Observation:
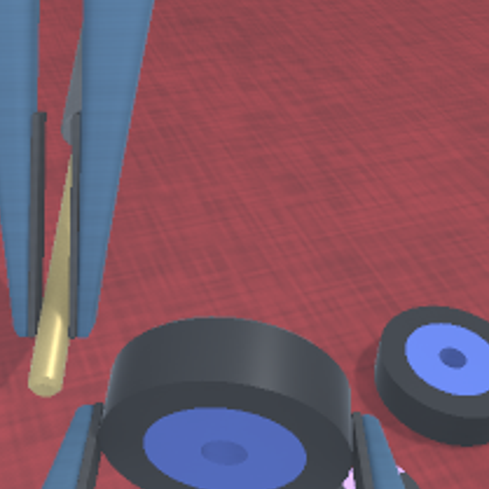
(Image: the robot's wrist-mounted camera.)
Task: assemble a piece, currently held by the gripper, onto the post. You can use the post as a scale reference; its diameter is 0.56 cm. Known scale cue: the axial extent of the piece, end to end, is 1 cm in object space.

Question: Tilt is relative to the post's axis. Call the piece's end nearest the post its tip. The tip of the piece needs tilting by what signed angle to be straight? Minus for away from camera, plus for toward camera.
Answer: +2°
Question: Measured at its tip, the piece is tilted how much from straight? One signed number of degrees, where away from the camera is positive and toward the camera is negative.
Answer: +2°
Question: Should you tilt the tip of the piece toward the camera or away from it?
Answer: toward
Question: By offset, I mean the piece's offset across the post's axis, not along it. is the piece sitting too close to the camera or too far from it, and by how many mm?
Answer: too close to the camera, 15.2 mm
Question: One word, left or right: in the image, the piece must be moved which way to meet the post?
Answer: left
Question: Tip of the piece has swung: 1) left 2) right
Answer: 2
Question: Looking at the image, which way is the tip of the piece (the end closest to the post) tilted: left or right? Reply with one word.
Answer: right
